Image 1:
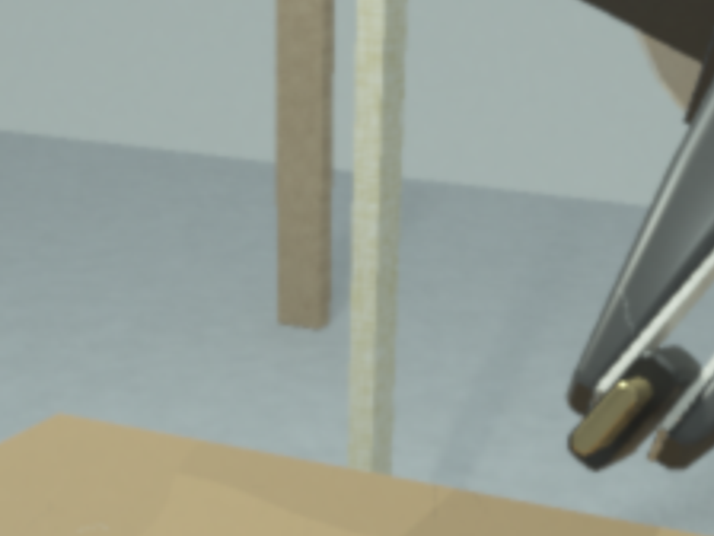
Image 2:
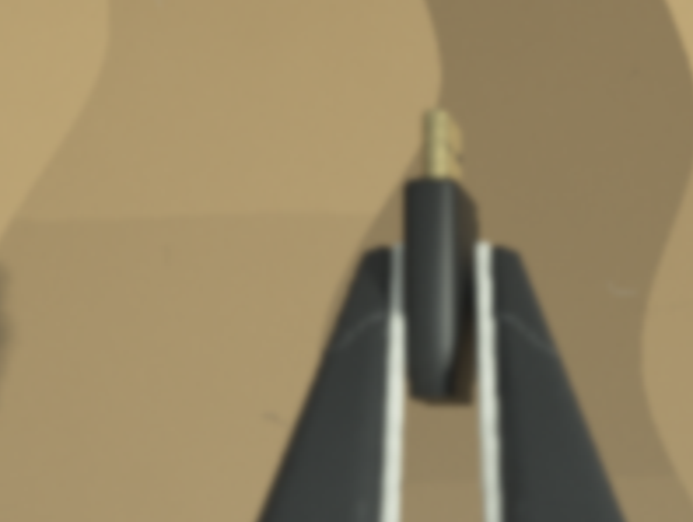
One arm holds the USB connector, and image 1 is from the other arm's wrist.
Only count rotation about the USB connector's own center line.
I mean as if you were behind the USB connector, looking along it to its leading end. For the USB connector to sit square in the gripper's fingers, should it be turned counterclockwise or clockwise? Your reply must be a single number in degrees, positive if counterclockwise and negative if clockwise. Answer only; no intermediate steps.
-12
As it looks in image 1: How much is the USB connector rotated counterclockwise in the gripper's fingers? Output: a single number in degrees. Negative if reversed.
-12
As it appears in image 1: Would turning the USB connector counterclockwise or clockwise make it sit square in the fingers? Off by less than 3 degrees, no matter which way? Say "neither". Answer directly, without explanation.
counterclockwise
